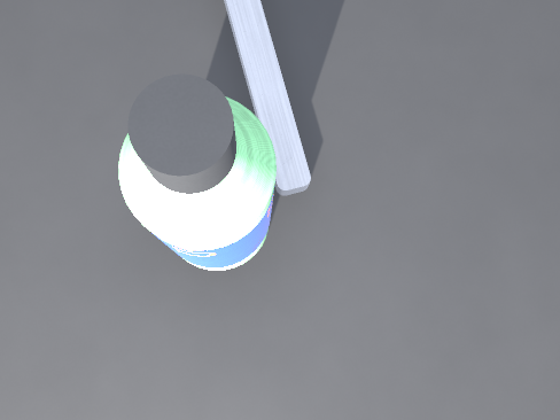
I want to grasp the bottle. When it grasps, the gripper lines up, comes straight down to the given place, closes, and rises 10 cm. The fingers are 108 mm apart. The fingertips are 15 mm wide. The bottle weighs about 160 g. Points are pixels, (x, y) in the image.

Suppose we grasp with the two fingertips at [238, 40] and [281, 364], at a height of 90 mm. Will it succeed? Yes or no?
No
